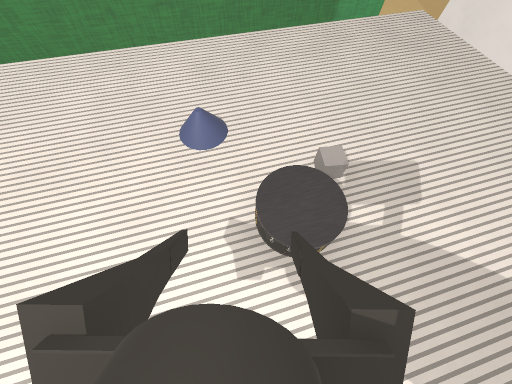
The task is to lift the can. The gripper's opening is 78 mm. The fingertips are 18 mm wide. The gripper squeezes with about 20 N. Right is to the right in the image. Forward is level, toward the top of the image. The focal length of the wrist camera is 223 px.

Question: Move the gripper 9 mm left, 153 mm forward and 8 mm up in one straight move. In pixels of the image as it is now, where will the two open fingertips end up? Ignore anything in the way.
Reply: (199, 96) and (272, 98)

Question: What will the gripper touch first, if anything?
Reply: Nothing

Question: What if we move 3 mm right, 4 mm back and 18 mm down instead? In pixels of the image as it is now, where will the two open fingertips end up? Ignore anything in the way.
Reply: (196, 251) and (291, 252)

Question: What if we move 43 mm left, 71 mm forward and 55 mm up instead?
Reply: (122, 115) and (234, 118)
